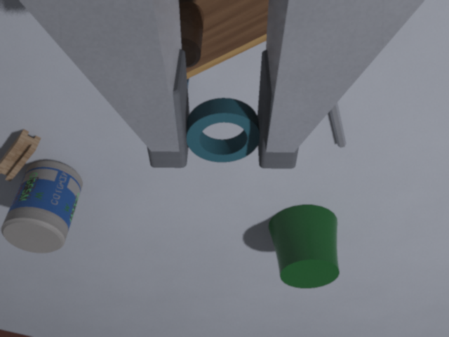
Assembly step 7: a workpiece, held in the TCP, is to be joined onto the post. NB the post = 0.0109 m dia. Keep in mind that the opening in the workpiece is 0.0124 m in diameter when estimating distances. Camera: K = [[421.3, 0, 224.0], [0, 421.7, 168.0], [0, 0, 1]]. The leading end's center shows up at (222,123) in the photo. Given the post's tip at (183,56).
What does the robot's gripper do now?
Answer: Swing the workpiece's back end 3° to the left and 5° nearer to the camera, pivoting on its leading end. Shift the workpiece 13 mm to the left and 1 mm further from the camera. Then slide it straight on.
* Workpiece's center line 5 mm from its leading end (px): (223,137)
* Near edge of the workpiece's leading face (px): (226,96)
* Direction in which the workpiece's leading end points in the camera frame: [-0.04, -0.79, 0.61]
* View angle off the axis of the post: 33°
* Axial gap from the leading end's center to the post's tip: 32 mm
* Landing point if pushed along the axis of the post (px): (224,56)
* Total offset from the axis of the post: 13 mm
